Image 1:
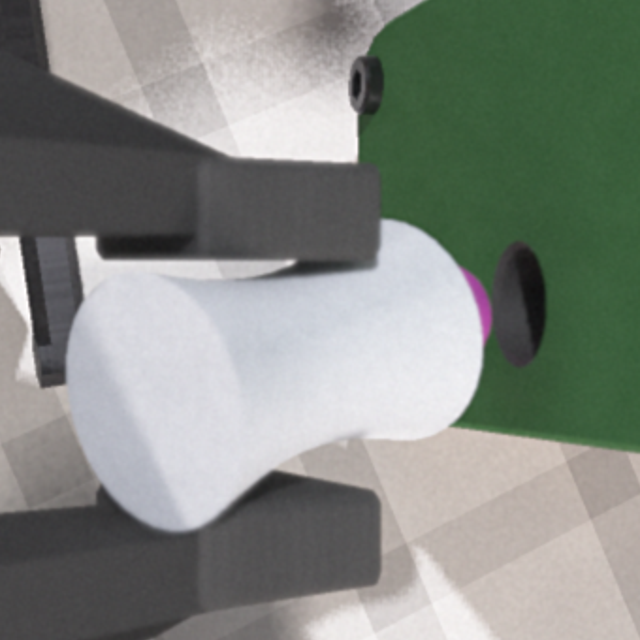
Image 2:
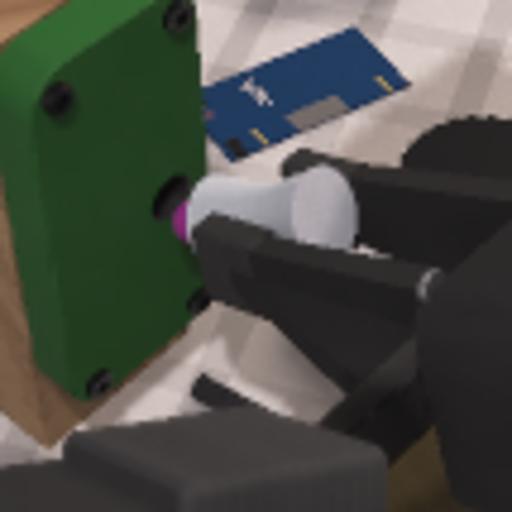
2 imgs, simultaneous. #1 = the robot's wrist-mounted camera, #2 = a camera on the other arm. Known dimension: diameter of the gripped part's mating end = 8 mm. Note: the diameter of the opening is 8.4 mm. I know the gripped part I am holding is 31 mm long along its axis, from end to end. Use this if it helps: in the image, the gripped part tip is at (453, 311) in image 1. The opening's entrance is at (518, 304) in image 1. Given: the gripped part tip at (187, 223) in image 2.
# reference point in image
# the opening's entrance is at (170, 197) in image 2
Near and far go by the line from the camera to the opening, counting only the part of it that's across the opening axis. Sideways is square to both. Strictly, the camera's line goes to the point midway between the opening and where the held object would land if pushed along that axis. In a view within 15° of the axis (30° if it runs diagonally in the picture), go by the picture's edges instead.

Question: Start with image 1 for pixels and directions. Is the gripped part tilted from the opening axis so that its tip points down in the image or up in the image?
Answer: up
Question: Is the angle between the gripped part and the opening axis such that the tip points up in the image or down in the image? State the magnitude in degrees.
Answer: 10 deg up
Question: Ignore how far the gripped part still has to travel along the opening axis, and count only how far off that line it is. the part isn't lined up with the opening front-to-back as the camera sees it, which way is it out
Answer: back, away from the camera
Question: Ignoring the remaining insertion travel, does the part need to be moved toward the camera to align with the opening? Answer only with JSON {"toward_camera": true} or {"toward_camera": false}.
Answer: {"toward_camera": true}
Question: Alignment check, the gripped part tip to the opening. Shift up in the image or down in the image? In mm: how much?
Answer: 0.5 mm up
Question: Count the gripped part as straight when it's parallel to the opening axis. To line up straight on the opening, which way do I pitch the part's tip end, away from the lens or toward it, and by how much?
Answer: Toward the lens, 30°
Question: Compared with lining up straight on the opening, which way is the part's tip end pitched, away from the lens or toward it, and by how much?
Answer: Away from the lens, 30°
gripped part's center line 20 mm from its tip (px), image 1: (274, 364)
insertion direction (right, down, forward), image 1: [0.97, 0.00, 0.25]
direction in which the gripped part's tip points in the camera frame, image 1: [0.70, -0.16, 0.69]
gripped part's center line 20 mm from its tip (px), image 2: (273, 218)
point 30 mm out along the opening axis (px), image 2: (302, 283)
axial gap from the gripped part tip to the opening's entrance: 3.3 mm
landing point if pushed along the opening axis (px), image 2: (173, 214)
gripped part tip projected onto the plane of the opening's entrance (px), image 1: (493, 310)
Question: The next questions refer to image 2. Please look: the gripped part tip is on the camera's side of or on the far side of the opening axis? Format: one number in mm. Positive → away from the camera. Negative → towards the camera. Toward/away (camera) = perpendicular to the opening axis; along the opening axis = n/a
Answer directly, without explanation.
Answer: 3.8
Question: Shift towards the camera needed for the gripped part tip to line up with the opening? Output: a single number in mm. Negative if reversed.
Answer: 3.8
